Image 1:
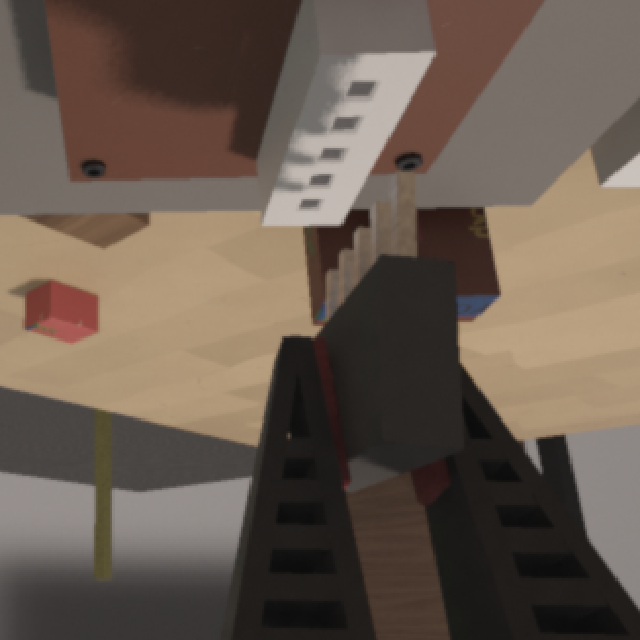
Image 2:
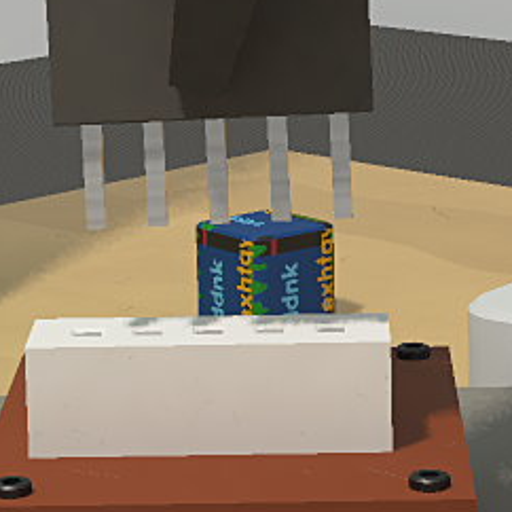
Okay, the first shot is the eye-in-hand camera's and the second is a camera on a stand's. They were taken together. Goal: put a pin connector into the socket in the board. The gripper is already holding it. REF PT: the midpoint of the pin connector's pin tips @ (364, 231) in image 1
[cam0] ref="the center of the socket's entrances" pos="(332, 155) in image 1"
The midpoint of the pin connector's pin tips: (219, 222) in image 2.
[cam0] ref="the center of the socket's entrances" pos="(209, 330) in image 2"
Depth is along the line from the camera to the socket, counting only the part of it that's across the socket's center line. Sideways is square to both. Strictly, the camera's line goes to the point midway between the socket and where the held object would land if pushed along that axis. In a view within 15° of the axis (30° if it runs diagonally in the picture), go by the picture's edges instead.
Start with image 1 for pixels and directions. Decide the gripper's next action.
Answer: Tilt the pin connector's tail end 6 deg right, pivoting on its leading end. Move the pin connector 3.3 mm left and 0.9 mm away from the camera. Then guide it straight in.
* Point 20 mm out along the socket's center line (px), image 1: (345, 265)
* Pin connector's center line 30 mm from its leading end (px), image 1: (364, 421)
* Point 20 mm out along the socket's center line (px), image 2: (205, 181)
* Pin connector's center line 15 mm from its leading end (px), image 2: (214, 107)
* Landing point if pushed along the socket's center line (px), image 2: (223, 335)
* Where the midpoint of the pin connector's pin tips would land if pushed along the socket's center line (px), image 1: (353, 148)
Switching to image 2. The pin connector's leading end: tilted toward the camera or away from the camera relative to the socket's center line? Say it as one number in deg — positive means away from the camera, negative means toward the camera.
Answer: -6
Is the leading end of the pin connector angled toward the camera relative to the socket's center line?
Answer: Yes
